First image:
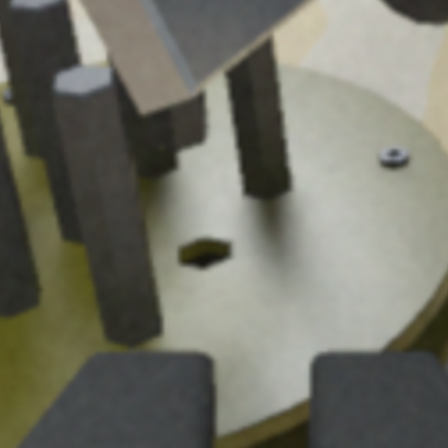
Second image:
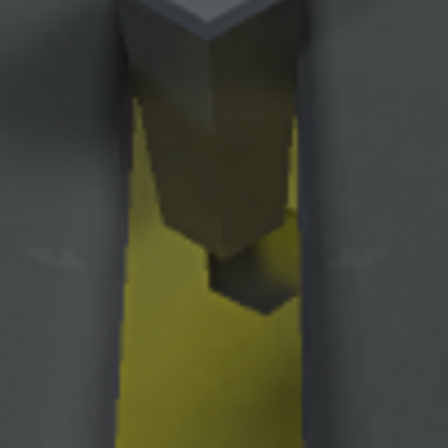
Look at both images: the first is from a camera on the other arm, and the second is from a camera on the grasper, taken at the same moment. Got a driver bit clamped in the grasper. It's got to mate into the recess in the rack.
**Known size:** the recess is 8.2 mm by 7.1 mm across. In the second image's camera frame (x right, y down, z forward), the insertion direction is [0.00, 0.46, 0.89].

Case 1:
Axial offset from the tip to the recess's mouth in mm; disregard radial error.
18 mm

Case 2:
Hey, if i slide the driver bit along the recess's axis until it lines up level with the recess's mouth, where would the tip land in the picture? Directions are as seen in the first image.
(201, 262)

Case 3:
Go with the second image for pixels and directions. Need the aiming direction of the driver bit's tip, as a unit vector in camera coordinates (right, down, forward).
[0.00, 0.42, 0.91]

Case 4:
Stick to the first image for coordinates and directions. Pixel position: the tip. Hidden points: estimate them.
(179, 138)

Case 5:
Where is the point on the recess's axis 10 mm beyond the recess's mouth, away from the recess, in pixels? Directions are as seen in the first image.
(193, 186)

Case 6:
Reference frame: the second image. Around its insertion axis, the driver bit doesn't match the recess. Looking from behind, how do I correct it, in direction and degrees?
Counter-clockwise by 5°

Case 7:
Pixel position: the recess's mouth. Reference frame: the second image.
(260, 253)

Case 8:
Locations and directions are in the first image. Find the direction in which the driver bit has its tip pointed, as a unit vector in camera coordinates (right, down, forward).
[0.06, 0.82, 0.57]

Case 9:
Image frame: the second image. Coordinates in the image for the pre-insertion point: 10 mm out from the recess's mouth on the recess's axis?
(261, 213)

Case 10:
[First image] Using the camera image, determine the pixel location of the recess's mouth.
(204, 252)

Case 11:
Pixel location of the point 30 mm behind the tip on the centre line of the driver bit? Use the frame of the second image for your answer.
(215, 38)

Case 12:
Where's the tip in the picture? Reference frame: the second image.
(224, 191)

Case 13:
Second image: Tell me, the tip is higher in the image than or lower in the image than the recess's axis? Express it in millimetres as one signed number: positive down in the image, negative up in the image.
1

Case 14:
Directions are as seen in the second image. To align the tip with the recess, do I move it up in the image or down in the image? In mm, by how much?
Up, 1 mm

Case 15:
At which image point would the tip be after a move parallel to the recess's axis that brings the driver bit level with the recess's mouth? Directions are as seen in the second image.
(228, 266)

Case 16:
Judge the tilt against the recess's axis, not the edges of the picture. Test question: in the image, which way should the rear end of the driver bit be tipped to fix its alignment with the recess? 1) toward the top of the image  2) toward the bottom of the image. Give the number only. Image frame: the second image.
1

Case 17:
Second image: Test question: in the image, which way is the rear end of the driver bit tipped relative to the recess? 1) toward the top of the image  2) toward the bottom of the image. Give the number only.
2

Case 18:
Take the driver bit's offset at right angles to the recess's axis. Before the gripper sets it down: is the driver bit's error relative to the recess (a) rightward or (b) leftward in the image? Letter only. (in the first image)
b

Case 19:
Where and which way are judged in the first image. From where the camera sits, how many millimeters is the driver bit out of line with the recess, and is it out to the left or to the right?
1 mm, to the left
